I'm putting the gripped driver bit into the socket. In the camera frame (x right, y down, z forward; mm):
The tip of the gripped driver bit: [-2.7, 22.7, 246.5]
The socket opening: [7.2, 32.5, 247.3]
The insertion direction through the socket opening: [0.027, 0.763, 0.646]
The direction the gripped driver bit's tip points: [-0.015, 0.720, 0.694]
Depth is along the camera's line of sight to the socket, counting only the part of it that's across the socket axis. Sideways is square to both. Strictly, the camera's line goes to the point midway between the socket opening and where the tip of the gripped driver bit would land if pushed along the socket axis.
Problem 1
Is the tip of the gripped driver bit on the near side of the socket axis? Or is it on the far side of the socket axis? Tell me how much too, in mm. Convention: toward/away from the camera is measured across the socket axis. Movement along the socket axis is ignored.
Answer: 5.9 mm to the far side

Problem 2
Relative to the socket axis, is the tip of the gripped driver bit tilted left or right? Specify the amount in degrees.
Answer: 2° left

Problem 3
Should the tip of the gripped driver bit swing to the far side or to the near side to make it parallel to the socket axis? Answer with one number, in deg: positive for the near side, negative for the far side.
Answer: 4

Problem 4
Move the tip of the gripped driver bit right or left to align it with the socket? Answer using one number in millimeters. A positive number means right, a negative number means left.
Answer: 9.6
